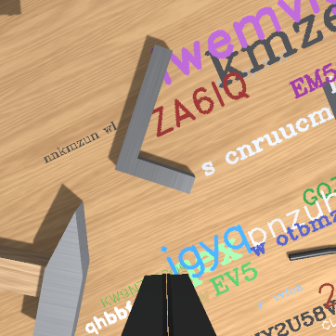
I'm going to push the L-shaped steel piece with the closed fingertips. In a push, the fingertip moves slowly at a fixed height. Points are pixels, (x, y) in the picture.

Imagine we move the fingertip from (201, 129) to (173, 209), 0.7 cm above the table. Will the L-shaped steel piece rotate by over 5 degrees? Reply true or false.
true
